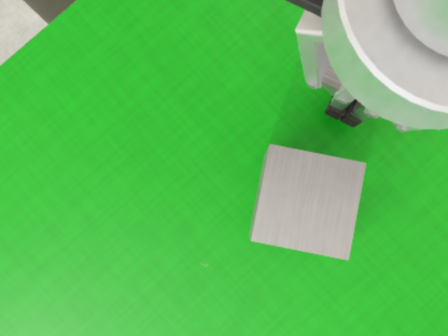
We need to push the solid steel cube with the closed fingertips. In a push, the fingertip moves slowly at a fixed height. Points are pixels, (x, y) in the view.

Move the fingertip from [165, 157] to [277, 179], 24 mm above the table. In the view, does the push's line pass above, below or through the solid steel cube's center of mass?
Above it

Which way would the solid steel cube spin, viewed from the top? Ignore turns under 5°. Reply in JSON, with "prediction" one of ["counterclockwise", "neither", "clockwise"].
{"prediction": "clockwise"}
